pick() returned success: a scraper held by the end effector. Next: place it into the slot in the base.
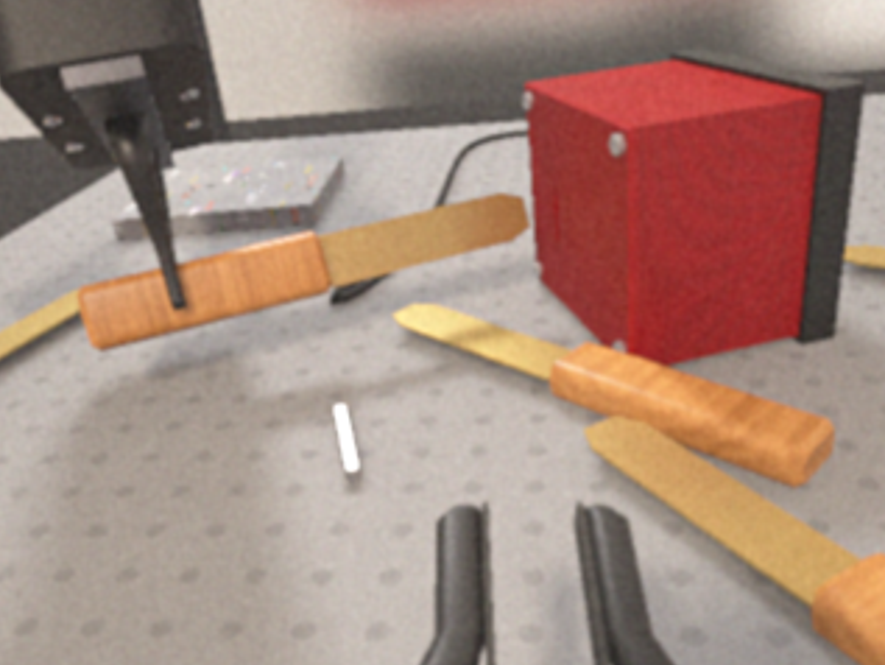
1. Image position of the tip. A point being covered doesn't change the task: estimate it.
(526, 211)

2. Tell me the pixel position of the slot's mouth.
(556, 214)

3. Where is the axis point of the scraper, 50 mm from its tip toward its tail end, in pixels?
(394, 244)

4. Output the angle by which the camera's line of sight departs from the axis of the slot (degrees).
71°

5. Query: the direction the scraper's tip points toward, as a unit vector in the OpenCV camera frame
[0.93, -0.26, 0.25]

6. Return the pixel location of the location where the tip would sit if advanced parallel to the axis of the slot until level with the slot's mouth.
(545, 208)

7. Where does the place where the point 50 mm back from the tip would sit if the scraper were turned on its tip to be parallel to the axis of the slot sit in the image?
(390, 236)

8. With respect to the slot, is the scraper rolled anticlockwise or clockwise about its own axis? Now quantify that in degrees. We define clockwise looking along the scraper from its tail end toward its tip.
anticlockwise, 25°

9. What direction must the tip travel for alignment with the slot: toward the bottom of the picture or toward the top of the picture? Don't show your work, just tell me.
down

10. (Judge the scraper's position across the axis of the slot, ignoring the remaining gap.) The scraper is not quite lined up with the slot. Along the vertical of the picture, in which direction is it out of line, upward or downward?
Upward

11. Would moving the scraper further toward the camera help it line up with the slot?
Yes

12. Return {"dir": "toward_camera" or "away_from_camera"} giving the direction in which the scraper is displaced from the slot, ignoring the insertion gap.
{"dir": "away_from_camera"}

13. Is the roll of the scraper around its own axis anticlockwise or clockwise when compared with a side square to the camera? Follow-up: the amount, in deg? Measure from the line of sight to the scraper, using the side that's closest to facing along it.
anticlockwise, 4°

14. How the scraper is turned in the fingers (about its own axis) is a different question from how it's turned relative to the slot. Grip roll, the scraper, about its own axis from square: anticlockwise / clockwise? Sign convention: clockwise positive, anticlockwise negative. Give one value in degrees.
0

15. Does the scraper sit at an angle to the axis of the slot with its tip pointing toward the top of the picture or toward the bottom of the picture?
up

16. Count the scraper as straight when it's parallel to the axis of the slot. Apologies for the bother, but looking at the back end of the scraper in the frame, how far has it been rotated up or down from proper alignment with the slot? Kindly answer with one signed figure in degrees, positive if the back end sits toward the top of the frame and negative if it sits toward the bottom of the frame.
-3°
